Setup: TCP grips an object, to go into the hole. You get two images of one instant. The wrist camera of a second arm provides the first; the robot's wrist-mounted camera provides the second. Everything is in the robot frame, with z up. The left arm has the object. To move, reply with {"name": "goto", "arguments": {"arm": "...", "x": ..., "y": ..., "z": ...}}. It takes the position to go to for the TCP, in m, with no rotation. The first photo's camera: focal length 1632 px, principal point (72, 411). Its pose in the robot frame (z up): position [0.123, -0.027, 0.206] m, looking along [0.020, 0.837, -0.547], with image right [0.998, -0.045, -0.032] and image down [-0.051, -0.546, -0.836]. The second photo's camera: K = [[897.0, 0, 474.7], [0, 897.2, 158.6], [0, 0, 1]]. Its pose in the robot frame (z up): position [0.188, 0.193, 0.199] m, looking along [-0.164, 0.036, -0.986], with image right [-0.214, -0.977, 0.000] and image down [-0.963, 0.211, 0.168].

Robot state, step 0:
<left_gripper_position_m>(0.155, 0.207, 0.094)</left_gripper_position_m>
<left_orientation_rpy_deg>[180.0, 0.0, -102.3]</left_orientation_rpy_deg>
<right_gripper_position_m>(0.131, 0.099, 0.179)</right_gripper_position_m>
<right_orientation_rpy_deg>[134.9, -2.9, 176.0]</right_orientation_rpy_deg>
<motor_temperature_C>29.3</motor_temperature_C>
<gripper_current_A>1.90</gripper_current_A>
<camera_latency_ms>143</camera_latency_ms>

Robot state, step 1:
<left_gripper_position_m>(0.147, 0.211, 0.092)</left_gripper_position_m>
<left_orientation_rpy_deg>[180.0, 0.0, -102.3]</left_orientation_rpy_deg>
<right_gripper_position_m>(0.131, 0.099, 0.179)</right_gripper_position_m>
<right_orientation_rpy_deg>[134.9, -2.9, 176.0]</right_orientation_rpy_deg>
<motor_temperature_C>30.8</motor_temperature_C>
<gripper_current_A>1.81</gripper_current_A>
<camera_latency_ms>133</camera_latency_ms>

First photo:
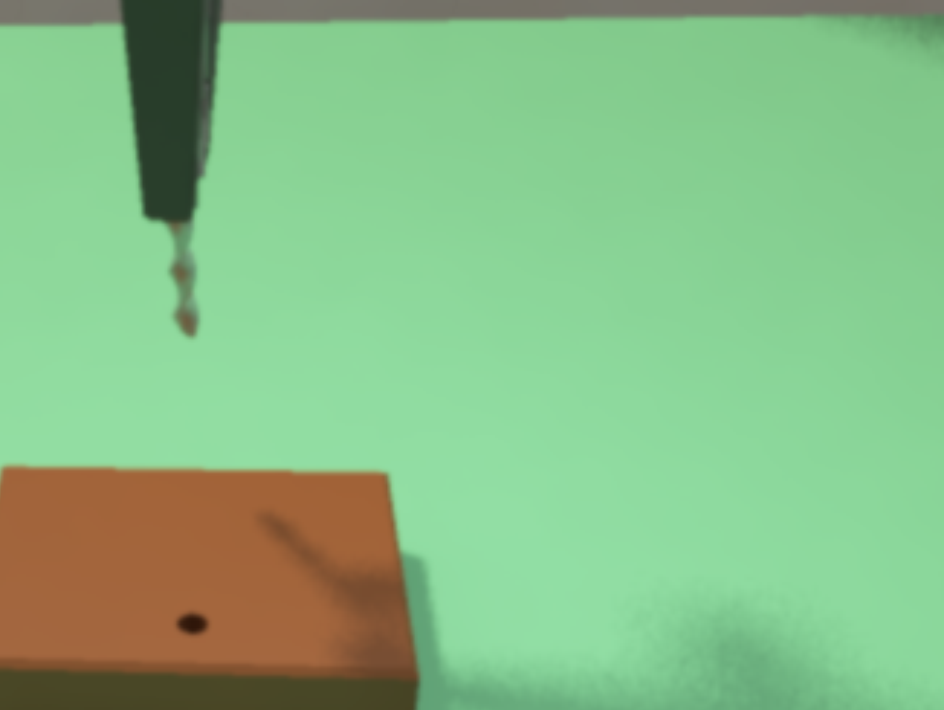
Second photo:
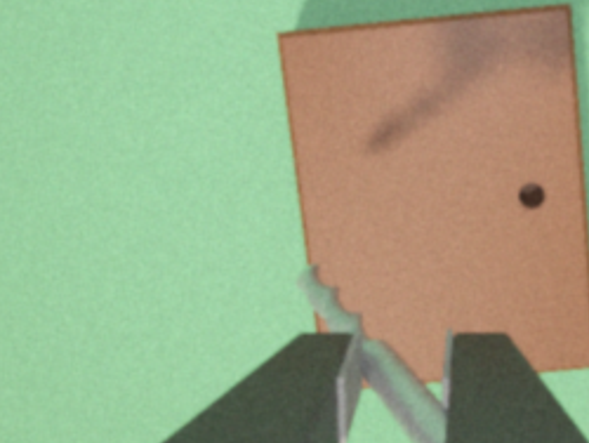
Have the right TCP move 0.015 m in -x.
{"name": "goto", "arguments": {"arm": "right", "x": 0.116, "y": 0.099, "z": 0.179}}
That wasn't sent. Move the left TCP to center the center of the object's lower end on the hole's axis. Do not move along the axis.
{"name": "goto", "arguments": {"arm": "left", "x": 0.144, "y": 0.171, "z": 0.092}}
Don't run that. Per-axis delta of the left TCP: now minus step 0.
(-0.008, 0.004, -0.002)
